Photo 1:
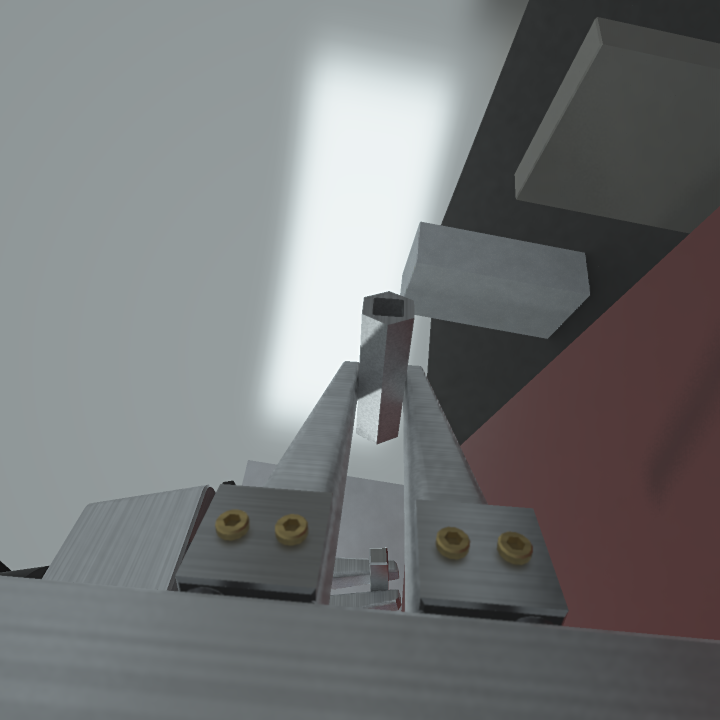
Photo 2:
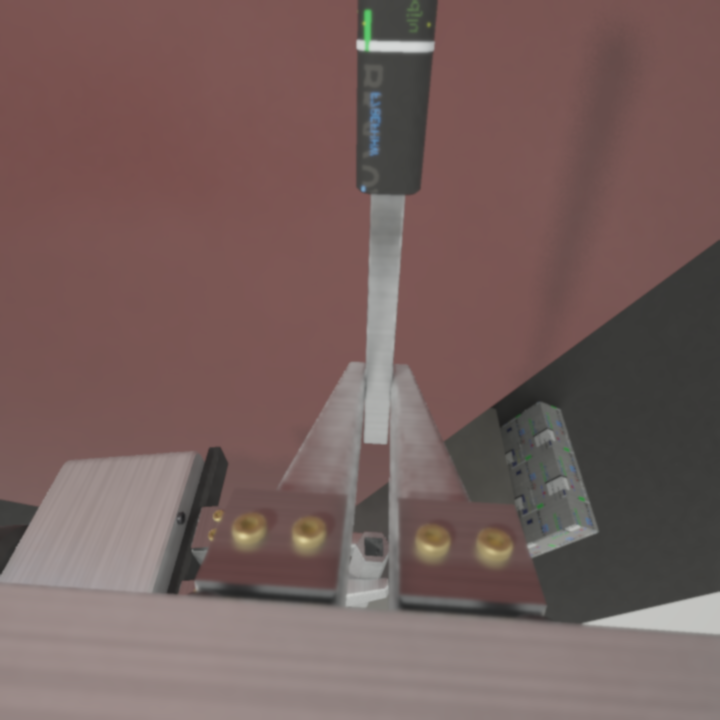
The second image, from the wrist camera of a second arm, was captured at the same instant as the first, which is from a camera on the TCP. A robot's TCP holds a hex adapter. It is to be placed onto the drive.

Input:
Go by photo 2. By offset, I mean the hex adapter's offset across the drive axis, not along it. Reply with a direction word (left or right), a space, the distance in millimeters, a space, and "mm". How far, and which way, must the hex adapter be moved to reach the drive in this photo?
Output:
left 1 mm

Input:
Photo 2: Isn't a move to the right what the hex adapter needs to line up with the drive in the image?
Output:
No

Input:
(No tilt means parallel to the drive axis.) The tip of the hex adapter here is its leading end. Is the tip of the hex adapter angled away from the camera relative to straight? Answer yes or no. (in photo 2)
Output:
no

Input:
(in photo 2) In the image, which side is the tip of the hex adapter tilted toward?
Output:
Right

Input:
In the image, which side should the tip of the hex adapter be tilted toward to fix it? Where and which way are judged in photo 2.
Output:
Left

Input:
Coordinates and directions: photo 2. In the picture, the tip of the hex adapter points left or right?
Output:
right
